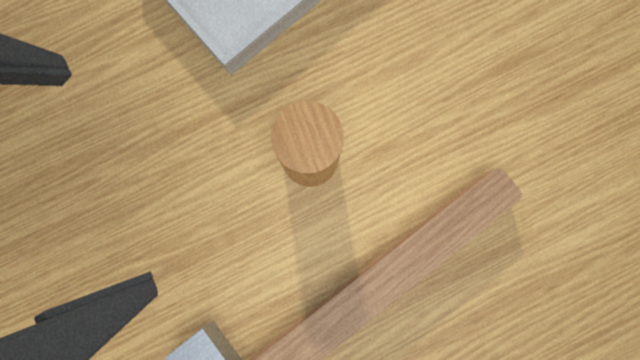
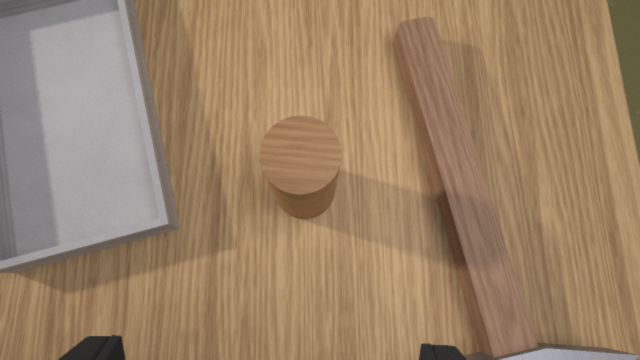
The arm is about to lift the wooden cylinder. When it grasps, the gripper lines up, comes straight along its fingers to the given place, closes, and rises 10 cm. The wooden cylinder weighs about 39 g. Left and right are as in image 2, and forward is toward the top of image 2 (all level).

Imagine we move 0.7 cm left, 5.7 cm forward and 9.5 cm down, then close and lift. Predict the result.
It slips out as the fingers close.
